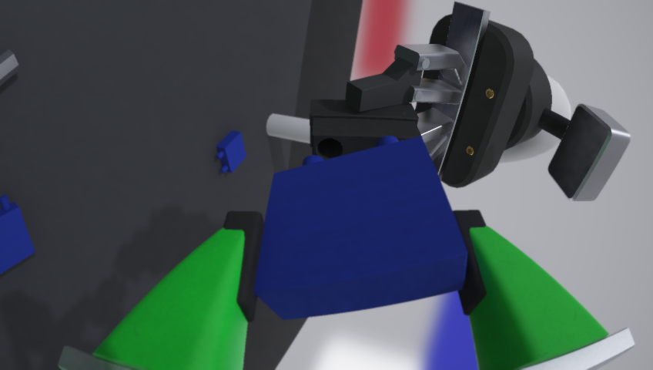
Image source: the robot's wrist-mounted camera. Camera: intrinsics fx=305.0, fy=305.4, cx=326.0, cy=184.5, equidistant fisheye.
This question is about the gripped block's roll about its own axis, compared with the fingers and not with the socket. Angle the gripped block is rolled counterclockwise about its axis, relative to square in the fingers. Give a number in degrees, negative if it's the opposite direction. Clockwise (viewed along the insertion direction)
18

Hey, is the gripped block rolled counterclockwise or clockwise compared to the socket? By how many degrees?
Counterclockwise, 19°

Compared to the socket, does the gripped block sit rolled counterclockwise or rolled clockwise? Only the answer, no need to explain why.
Counterclockwise

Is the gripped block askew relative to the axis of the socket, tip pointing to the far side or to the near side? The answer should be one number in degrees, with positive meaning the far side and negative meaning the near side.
0

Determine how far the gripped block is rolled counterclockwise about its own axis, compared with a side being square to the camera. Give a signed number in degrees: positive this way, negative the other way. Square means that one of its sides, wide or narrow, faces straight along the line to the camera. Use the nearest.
10

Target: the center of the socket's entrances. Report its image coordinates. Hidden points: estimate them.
(367,150)

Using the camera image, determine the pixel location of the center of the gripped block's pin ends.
(350,154)

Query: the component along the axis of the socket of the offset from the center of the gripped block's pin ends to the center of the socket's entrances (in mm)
2.3 mm

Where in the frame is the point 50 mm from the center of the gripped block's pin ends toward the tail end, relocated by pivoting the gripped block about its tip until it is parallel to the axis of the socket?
(361,272)

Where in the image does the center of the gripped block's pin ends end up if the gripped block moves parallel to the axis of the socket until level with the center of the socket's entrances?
(349,150)
